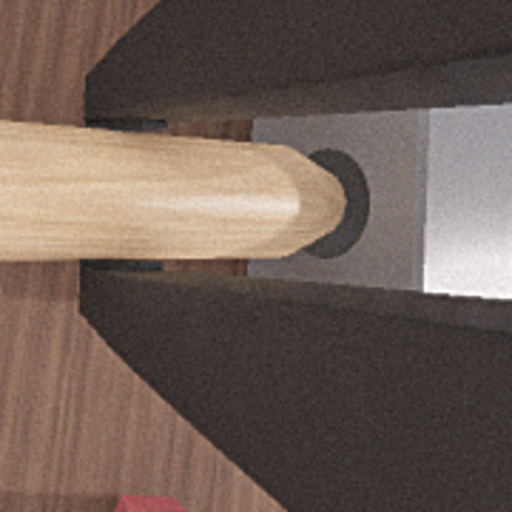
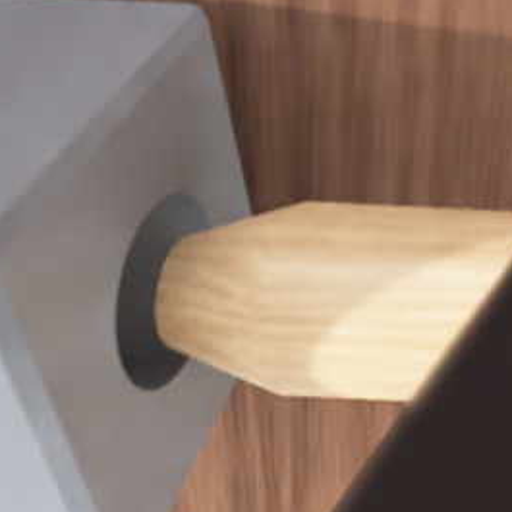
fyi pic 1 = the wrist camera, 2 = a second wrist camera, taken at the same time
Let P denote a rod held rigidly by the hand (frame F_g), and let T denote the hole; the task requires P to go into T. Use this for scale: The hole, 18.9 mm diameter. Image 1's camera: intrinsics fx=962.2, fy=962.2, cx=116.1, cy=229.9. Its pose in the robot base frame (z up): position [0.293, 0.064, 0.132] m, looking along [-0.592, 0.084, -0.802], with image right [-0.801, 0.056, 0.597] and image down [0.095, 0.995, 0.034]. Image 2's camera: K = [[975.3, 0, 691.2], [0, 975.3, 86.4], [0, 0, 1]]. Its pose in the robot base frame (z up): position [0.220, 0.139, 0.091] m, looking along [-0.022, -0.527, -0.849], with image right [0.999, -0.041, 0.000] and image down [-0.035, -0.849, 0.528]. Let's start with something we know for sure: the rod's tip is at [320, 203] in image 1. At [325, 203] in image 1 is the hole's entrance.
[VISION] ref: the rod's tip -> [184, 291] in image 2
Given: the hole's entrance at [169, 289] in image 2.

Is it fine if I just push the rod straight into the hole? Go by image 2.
Yes. It's lined up and straight, so push it straight in.
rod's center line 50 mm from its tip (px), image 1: [76, 193]
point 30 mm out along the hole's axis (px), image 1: [193, 198]
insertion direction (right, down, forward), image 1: [0.80, 0.01, 0.60]
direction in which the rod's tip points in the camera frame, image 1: [0.80, 0.01, 0.60]
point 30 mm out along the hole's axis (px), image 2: [480, 304]
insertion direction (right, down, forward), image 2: [-1.00, -0.05, -0.03]
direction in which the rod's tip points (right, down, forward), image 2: [-1.00, -0.05, -0.03]
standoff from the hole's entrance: 1 mm
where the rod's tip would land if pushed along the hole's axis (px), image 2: [168, 290]
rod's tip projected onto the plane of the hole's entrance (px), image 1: [326, 203]
